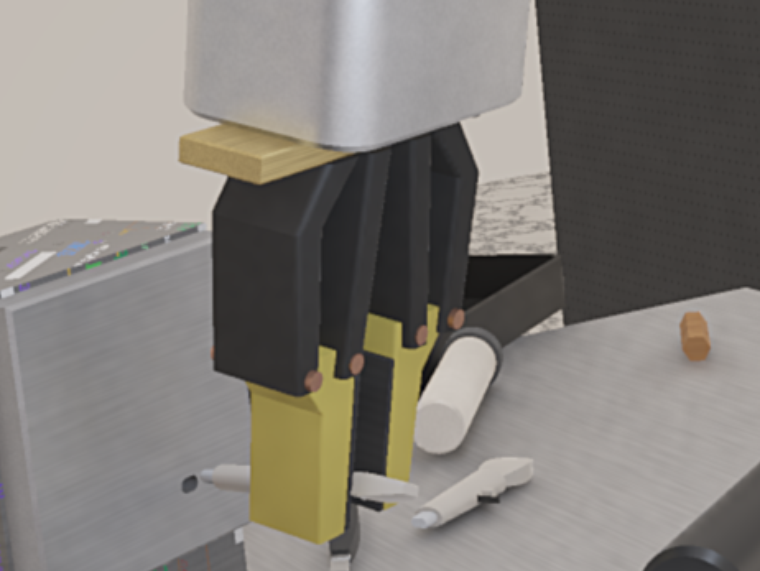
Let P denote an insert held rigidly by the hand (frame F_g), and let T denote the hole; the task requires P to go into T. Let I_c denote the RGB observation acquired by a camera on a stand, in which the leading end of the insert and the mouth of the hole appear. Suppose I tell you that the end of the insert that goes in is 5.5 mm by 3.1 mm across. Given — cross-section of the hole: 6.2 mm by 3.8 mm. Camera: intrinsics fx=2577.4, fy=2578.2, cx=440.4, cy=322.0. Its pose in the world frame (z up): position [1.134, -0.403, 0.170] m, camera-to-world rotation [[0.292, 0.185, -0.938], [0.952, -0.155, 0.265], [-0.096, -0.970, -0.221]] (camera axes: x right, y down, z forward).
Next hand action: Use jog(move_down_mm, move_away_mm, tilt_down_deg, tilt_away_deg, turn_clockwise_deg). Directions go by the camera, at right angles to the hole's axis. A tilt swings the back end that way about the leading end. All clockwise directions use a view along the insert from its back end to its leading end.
jog(2.2, 0.1, 1, 1, -25)

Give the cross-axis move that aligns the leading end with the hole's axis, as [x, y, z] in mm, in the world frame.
[0.4, -0.5, -2.1]

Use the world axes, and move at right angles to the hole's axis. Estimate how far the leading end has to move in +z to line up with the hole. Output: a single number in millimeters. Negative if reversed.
-2.1

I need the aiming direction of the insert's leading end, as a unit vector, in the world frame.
[-0.77, -0.64, -0.03]

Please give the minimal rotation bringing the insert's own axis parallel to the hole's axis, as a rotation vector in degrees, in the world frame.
[-1, 1, 0]

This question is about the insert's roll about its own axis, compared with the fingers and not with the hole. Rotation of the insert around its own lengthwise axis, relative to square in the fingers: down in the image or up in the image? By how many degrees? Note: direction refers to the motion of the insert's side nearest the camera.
25° up

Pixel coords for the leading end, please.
(206, 476)

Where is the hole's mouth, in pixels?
(189, 484)

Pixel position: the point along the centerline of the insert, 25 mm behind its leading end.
(290, 482)

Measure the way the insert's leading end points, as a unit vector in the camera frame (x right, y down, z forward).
[-0.83, -0.02, 0.56]

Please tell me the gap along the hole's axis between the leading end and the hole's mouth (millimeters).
4.8

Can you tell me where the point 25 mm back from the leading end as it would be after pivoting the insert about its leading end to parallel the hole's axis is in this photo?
(291, 484)

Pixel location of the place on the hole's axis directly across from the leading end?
(205, 486)

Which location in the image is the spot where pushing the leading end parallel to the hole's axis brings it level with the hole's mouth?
(190, 475)
